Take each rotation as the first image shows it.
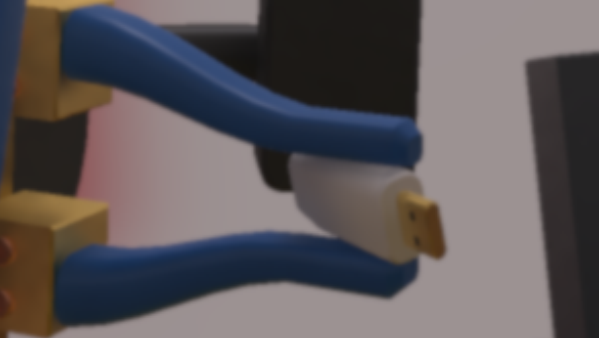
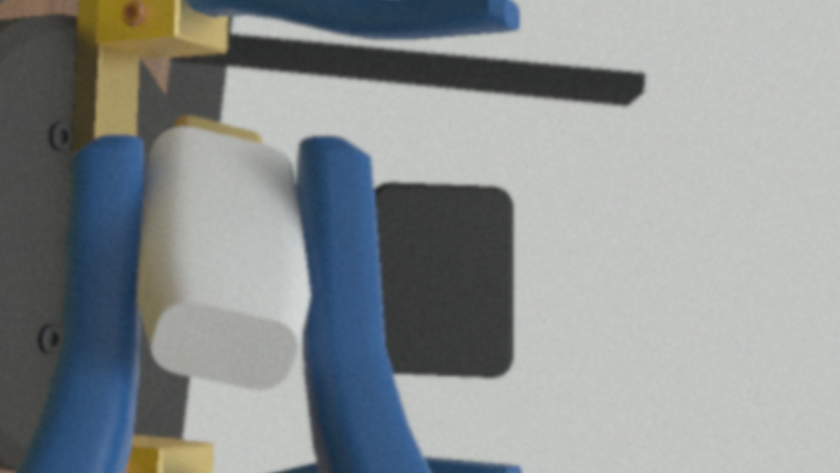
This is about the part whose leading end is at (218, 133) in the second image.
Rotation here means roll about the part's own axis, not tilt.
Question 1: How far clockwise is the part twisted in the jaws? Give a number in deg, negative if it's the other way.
-15
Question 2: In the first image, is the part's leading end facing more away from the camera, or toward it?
Toward
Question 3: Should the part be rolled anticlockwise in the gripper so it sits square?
No
